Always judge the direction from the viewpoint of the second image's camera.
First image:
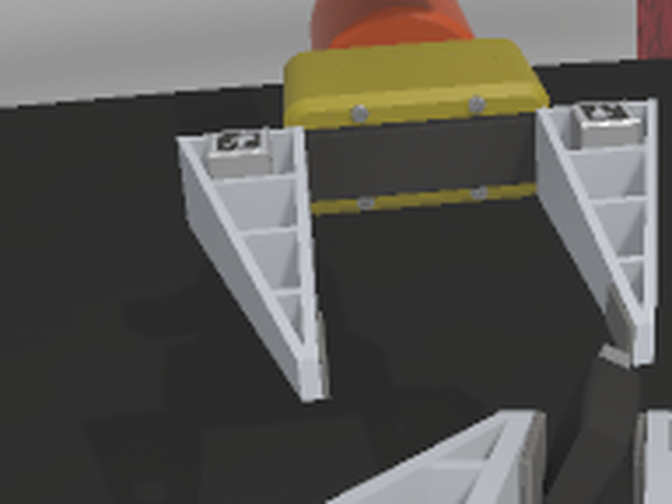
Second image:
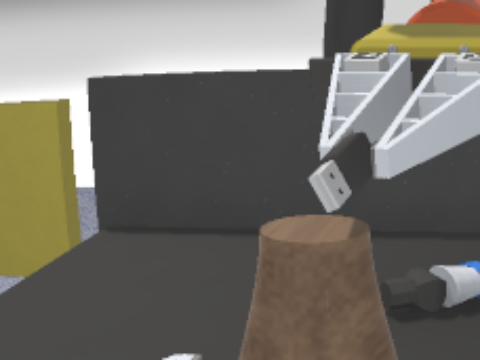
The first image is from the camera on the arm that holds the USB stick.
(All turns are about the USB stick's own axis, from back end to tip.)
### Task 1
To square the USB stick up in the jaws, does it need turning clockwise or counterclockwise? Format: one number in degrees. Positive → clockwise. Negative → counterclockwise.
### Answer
+26
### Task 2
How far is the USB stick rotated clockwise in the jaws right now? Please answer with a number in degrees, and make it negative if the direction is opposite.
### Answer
-26
